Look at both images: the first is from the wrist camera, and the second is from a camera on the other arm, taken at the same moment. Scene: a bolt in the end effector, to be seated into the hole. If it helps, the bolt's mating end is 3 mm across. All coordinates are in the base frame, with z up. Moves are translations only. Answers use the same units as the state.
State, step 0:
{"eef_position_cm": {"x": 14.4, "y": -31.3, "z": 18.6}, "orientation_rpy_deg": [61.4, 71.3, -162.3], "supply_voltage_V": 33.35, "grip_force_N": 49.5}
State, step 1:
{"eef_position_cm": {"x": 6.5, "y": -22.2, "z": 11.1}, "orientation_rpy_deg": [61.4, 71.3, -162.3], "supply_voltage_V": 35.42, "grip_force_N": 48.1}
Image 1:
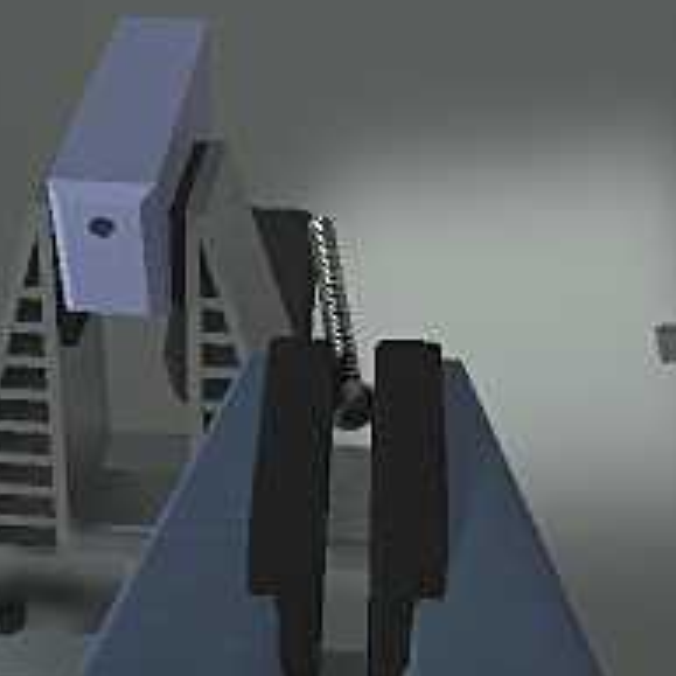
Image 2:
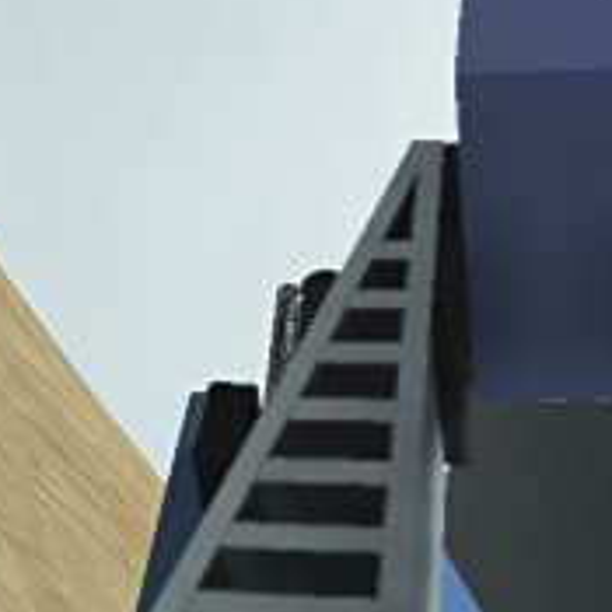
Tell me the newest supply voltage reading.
35.42 V

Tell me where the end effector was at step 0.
{"x": 14.4, "y": -31.3, "z": 18.6}
